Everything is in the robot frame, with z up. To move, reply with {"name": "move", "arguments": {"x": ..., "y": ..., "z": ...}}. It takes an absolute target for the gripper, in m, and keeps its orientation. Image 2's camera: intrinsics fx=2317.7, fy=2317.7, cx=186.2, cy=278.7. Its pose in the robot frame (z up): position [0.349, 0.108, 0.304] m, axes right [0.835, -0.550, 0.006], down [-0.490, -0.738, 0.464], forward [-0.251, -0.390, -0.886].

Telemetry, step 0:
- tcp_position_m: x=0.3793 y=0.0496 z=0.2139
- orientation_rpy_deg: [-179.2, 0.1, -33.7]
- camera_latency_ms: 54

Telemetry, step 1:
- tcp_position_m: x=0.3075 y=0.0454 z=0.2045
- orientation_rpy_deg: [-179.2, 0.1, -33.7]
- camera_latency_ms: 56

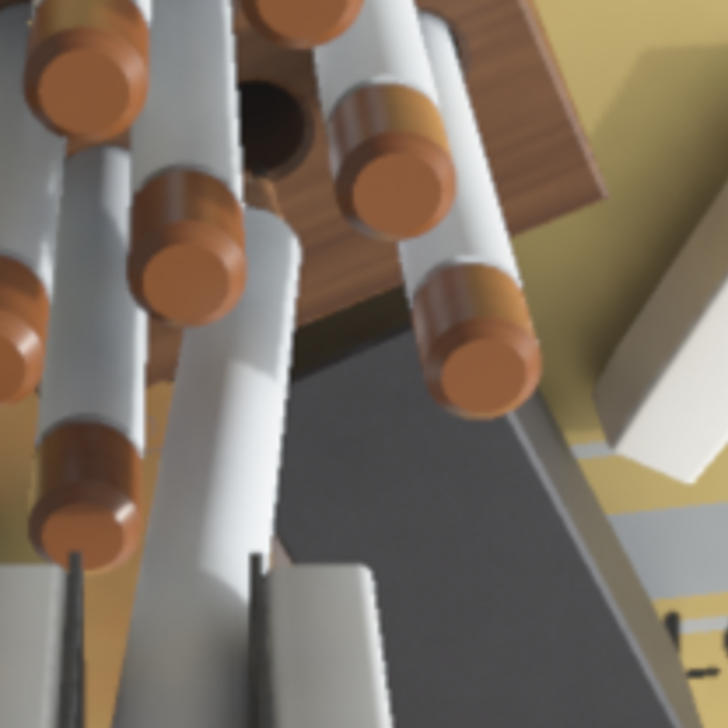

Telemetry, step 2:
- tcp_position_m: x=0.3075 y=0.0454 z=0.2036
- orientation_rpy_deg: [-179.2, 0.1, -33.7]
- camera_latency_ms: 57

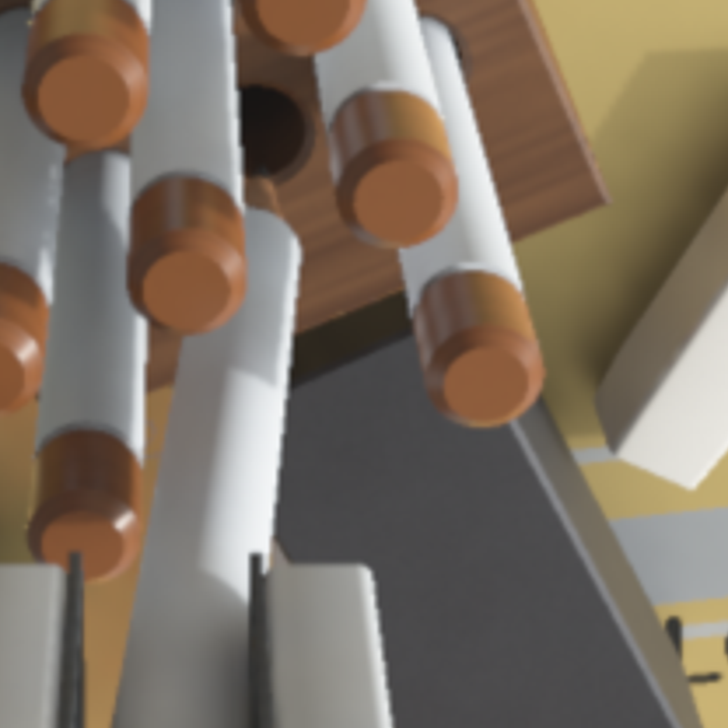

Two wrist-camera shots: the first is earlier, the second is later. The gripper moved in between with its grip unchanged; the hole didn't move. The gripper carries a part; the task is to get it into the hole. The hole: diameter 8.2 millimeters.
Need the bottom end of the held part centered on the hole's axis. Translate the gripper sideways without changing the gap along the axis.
{"name": "move", "arguments": {"x": 0.3072, "y": 0.0454, "z": 0.2036}}

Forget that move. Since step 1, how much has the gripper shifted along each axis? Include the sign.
x=0.0000 y=0.0000 z=-0.0009
